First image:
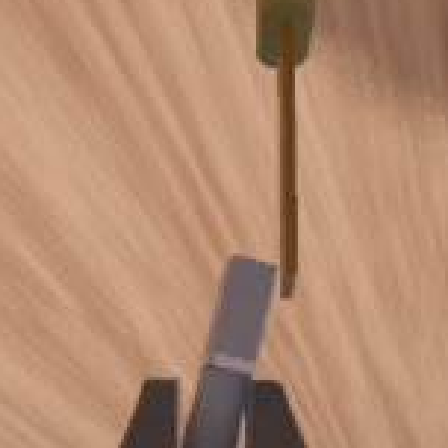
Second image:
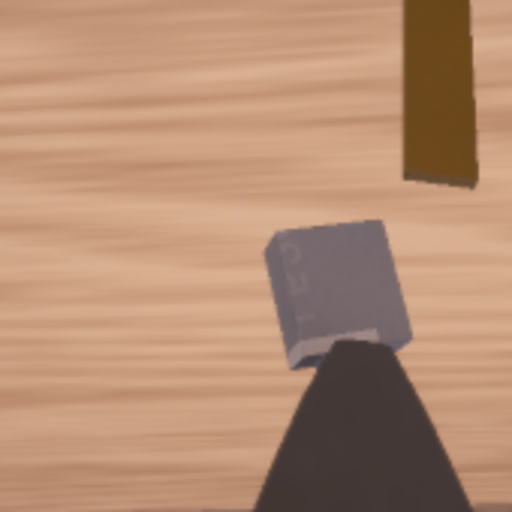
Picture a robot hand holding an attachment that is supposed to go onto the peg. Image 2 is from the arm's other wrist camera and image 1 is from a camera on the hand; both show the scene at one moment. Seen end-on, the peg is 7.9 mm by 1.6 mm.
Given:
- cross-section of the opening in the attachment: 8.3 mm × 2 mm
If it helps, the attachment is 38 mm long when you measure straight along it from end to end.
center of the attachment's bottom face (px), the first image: (249, 269)
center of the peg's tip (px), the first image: (289, 285)
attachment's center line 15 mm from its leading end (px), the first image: (222, 389)
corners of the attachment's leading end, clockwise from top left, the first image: (232, 253), (279, 265), (264, 283), (221, 273)
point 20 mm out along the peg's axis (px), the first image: (291, 424)
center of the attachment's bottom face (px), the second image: (322, 233)
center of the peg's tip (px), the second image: (440, 182)
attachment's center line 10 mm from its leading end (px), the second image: (344, 324)
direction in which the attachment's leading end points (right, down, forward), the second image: [-0.24, -0.92, 0.30]
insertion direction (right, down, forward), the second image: [0.01, -0.83, 0.56]
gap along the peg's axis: 0.0041 m
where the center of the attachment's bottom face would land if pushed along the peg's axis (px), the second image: (324, 201)
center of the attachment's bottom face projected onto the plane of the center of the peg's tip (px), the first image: (249, 239)
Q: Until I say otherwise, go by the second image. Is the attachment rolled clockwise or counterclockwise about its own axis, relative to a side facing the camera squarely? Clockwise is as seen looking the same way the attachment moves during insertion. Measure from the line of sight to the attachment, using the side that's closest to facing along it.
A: clockwise
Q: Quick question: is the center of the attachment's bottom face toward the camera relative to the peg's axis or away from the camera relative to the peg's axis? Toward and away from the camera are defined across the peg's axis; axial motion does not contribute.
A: away
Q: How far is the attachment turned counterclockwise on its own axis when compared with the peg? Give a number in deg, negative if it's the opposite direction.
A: -6
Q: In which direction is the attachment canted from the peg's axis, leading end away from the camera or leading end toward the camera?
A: toward
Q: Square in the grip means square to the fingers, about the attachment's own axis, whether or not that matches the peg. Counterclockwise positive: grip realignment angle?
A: +4°
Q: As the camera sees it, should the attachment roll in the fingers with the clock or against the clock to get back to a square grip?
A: against the clock
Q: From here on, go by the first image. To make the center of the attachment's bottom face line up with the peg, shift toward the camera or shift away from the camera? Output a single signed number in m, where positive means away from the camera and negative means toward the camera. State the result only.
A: 0.0117
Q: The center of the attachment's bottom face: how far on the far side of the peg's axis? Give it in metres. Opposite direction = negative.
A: -0.0117
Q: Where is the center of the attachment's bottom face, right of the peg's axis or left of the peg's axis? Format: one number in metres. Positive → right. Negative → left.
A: -0.0051
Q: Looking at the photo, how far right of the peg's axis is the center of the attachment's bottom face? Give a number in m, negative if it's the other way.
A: -0.0051
